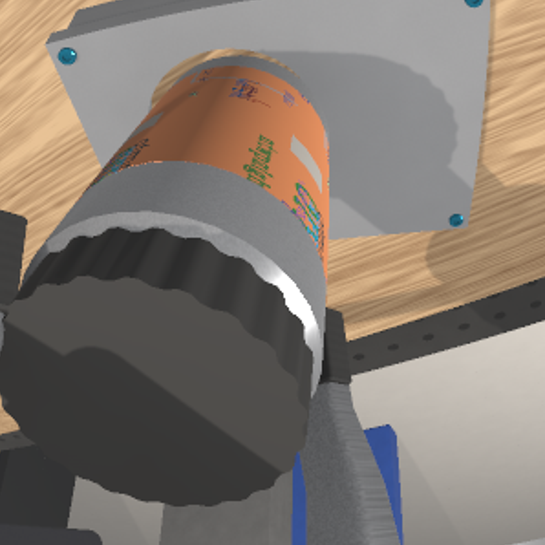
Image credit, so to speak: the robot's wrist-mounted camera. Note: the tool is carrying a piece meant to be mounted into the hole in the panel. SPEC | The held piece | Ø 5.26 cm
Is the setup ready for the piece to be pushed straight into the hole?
No. Tilt the piece's tail end 7.8° right and 15.6° farther from the camera, pivoting on its leading end. Move the piece 3.3 mm left and 1.4 mm farther from the camera. Then guide it straight in.

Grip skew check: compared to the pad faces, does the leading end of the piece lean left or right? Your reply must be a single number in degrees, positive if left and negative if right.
-26.2
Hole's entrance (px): (232, 121)
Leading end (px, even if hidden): (242, 137)
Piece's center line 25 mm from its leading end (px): (230, 171)
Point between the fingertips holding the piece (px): (174, 283)
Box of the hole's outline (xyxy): [149, 48, 315, 183]
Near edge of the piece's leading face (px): (246, 60)
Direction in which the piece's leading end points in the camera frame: [0.27, -0.60, 0.75]
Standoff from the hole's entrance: 10.1 mm
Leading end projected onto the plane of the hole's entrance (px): (242, 118)
